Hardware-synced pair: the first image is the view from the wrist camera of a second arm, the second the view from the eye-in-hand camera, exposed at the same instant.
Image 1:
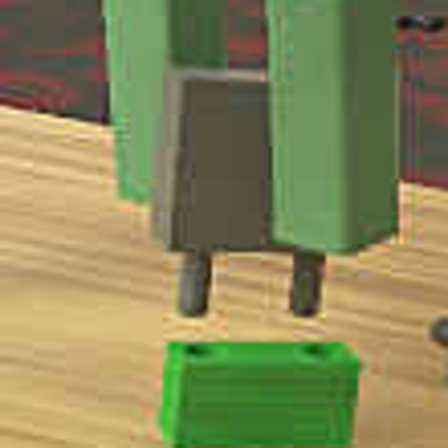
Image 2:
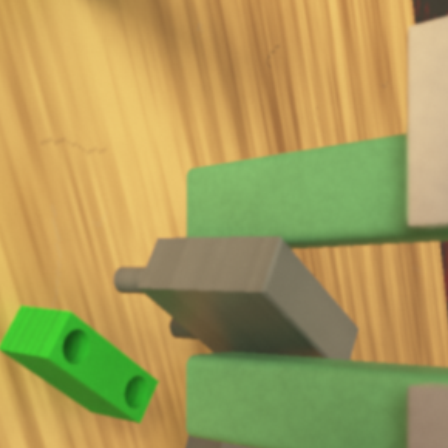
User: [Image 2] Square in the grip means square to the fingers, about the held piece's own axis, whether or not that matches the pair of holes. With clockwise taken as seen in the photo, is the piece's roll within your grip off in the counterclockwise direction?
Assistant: No
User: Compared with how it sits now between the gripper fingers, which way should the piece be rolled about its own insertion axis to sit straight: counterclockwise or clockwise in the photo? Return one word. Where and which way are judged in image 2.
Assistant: counterclockwise
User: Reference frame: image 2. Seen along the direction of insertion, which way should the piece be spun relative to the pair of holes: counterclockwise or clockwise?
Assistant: It should be spun clockwise.
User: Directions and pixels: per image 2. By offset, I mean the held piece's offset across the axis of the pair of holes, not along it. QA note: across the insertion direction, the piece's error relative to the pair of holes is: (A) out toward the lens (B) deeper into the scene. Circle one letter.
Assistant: B
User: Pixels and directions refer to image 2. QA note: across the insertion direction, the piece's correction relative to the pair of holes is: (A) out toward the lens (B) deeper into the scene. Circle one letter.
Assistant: A
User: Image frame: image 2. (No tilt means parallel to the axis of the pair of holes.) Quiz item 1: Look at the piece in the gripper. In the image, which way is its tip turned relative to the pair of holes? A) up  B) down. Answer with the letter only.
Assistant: B
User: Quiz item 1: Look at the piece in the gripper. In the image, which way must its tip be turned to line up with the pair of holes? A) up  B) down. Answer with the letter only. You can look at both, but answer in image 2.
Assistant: A
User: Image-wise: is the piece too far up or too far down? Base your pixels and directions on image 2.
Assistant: Too far up
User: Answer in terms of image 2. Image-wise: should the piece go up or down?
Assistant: Down
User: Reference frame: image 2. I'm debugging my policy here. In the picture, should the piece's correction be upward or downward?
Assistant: Downward
